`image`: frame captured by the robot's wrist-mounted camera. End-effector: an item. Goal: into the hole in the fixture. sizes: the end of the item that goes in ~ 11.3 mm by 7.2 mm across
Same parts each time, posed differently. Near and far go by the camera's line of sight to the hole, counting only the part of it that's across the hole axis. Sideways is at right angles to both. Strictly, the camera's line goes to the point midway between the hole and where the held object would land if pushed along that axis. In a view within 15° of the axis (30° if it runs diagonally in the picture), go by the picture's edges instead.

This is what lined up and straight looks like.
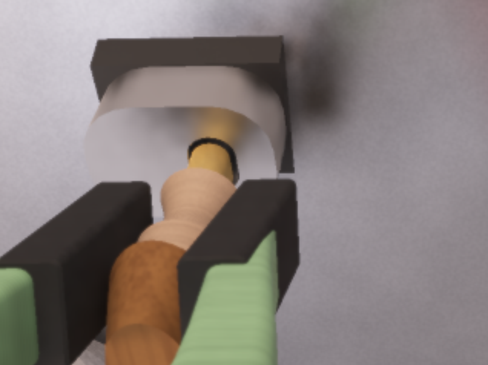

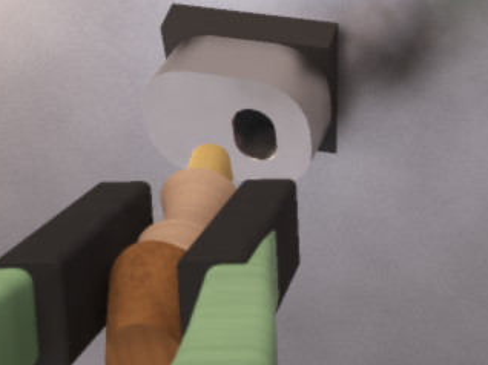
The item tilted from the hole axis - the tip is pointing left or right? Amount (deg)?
Left, 10°
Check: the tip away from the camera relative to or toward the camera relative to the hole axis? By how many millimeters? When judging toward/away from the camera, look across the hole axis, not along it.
Toward, 1.4 mm
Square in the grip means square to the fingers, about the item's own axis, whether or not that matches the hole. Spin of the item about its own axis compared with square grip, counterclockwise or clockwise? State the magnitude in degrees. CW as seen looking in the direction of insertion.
0°
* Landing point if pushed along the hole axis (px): (240, 121)

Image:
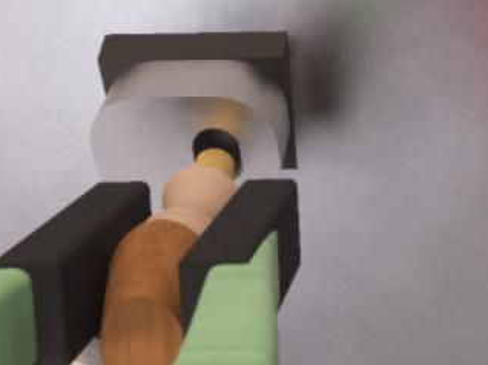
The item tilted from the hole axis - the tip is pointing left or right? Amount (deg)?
Right, 2°
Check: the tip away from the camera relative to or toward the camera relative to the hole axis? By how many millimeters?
Away, 1.5 mm
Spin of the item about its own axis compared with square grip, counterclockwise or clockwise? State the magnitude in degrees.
Clockwise, 9°
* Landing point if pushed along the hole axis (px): (218, 163)

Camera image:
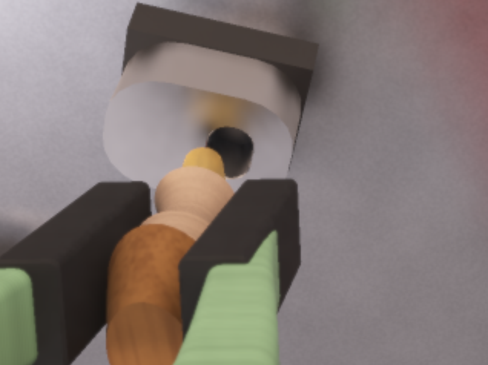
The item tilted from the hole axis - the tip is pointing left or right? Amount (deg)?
Left, 1°
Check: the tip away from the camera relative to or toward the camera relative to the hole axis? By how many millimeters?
Away, 1.8 mm
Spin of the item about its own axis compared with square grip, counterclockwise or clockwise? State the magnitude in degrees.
0°
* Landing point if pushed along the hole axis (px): (210, 156)

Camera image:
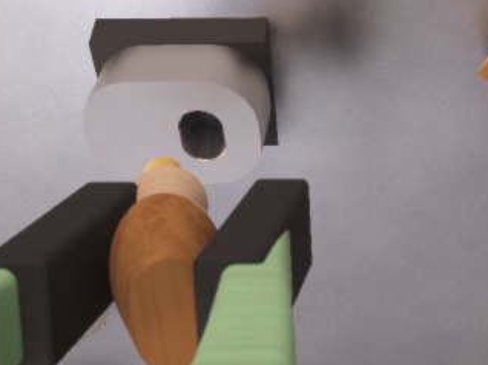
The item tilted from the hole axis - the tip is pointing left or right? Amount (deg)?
Left, 10°
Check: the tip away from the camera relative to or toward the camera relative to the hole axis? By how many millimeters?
Toward, 0.6 mm
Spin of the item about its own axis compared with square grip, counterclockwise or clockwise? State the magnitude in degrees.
Counterclockwise, 2°
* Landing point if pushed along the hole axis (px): (183, 128)

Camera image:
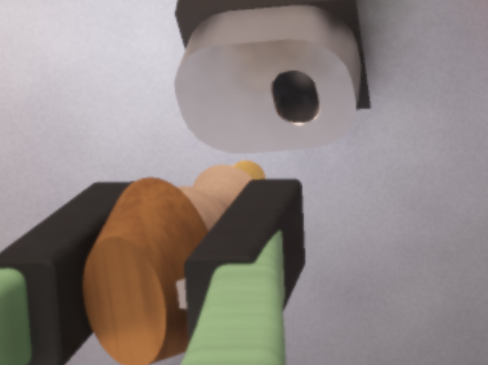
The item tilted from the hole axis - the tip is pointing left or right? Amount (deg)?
Right, 16°
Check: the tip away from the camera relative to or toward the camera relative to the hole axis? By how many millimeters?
Away, 10.9 mm
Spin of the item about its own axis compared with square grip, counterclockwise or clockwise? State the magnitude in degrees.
Counterclockwise, 3°
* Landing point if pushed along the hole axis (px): (263, 134)

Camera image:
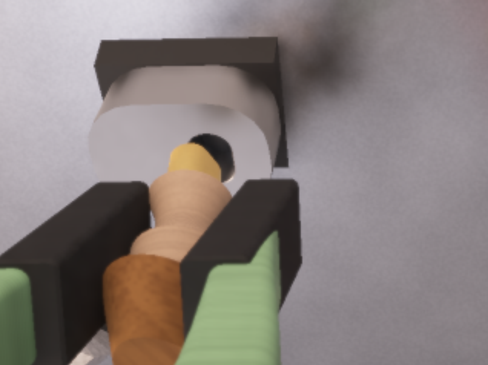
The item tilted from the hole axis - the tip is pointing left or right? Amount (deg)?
Left, 7°
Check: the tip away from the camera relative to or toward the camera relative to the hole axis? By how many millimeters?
Toward, 6.1 mm
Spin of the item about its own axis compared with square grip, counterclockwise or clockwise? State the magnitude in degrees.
Counterclockwise, 23°
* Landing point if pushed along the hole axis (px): (205, 134)

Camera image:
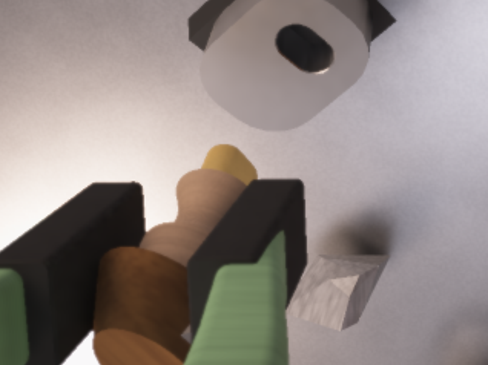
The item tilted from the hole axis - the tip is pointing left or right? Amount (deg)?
Right, 4°
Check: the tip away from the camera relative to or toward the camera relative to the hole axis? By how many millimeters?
Away, 12.8 mm
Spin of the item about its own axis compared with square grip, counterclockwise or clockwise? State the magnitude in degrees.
Counterclockwise, 30°
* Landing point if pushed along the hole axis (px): (254, 88)
